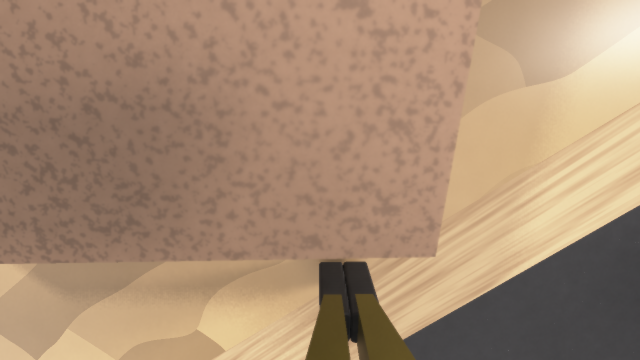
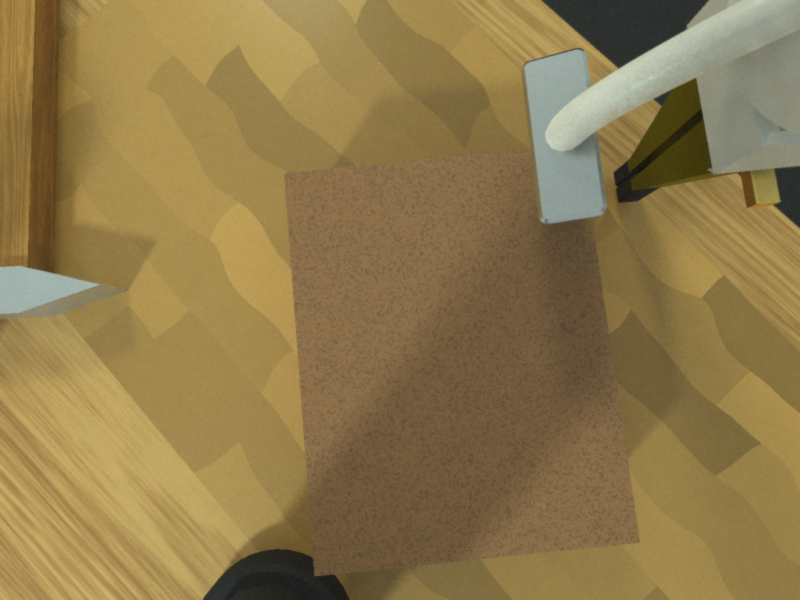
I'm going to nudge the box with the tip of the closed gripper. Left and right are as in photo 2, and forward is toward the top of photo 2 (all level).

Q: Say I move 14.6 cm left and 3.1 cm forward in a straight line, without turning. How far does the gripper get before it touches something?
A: About 4.0 cm
